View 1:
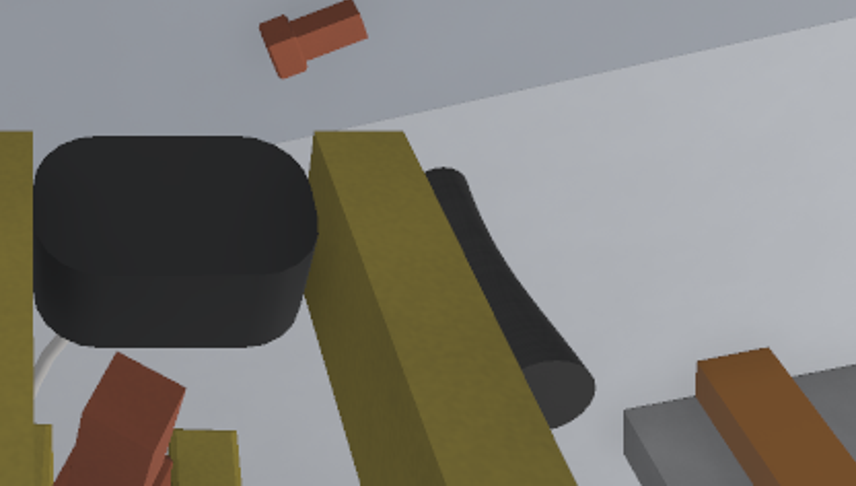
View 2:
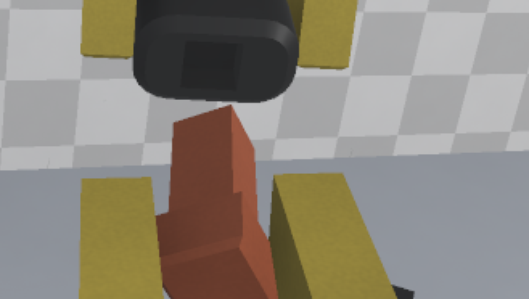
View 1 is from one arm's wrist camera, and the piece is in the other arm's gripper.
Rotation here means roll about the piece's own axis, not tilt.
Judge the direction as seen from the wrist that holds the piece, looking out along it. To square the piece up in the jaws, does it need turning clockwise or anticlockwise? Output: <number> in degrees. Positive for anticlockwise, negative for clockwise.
-26
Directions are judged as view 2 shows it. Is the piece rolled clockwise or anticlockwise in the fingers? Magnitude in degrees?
anticlockwise, 26 degrees
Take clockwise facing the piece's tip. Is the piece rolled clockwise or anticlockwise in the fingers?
clockwise
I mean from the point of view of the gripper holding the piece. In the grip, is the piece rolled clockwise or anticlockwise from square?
anticlockwise
